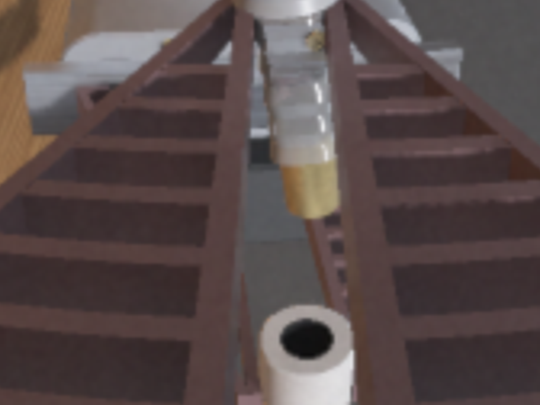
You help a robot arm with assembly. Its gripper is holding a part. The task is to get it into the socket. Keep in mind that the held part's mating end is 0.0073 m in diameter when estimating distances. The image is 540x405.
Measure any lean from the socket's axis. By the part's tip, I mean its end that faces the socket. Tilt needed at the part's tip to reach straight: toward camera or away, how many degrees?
Away, 7°
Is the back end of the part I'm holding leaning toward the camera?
No.
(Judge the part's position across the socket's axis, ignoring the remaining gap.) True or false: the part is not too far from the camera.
False
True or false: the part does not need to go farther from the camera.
True
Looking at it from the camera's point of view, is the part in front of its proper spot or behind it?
behind
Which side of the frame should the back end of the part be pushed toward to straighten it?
Right
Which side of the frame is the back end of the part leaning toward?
Left
